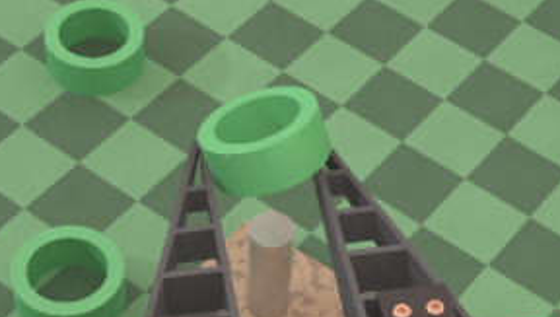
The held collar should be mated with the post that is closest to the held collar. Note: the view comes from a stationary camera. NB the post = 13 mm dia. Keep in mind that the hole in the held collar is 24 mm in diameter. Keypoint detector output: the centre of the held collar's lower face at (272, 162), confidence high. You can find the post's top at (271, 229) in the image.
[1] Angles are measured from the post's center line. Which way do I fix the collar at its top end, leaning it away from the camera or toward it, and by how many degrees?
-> Toward the camera, 18°

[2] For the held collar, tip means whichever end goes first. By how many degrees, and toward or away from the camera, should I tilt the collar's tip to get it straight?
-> 18 degrees, away from the camera.

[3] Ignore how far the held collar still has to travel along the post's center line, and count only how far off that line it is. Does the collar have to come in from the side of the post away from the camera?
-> Yes

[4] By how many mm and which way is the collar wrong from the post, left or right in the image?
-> 1 mm left

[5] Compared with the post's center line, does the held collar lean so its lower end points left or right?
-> Right

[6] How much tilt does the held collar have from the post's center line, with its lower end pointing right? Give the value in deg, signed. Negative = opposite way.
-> 20

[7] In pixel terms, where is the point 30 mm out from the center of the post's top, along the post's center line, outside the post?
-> (275, 158)

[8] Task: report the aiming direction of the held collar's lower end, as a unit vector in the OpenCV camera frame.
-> [0.28, 0.80, 0.53]

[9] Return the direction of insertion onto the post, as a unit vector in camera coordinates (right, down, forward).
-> [-0.05, 0.61, 0.79]

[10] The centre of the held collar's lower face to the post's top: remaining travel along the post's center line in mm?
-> 22 mm

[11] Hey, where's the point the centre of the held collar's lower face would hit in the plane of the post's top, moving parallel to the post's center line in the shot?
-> (269, 213)
